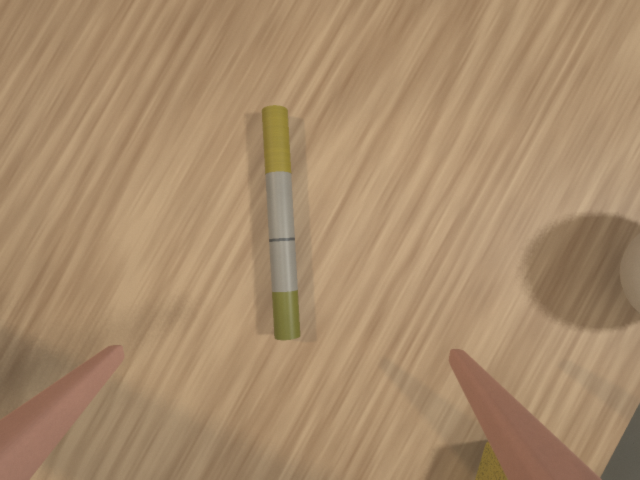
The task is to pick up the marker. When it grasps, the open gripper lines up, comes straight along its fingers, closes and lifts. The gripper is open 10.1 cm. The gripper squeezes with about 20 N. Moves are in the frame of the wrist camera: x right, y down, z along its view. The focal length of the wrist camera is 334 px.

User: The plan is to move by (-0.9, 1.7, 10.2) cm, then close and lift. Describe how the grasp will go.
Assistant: It's held firmly, and lifts cleanly.

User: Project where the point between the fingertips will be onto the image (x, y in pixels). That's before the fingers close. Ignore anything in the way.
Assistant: (287, 324)
